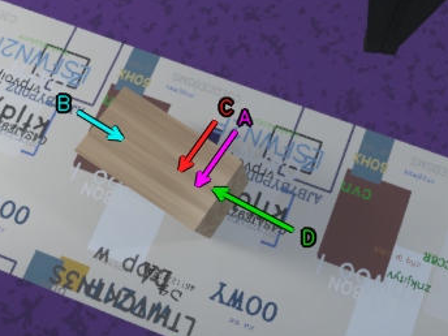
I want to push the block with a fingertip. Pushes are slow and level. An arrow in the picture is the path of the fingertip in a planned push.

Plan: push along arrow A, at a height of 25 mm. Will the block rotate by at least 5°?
Yes
